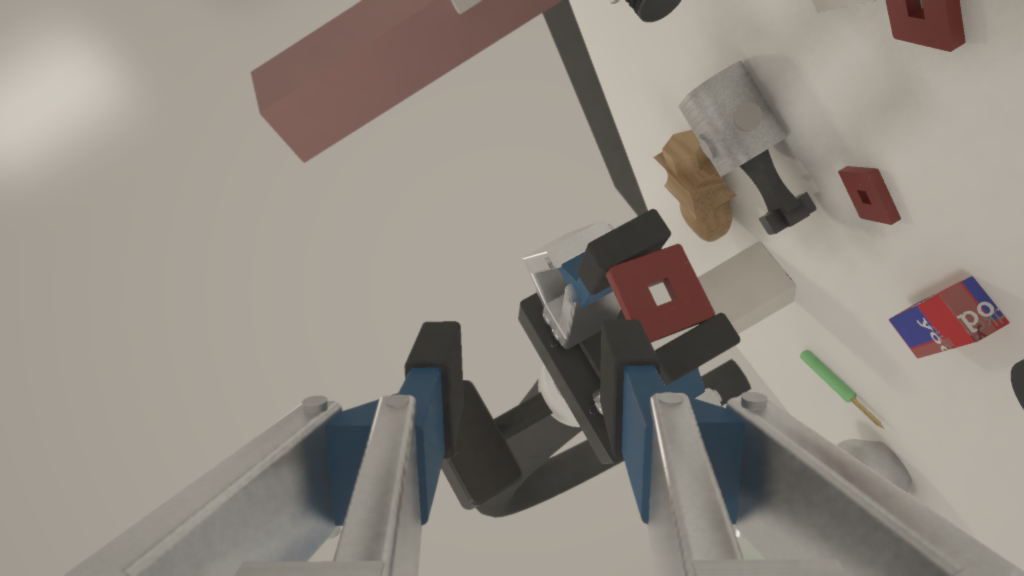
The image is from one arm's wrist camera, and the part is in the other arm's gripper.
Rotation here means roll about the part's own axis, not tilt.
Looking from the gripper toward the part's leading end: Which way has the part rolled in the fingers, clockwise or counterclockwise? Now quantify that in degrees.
Counterclockwise, 8°

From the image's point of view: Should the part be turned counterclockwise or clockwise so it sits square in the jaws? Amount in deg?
Counterclockwise, 8°

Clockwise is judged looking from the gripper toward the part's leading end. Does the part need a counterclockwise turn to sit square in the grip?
No

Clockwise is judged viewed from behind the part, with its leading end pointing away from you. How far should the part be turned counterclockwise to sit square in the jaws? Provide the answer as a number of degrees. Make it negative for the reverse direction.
-8
